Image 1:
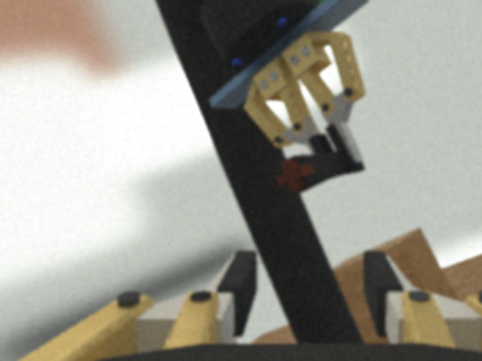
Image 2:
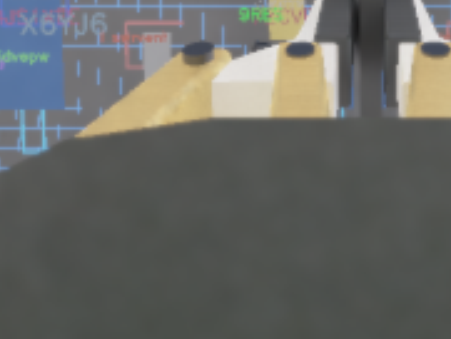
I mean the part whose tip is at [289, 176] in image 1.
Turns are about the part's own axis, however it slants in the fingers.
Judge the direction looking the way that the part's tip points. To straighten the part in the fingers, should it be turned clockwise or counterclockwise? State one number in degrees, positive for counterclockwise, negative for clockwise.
-7
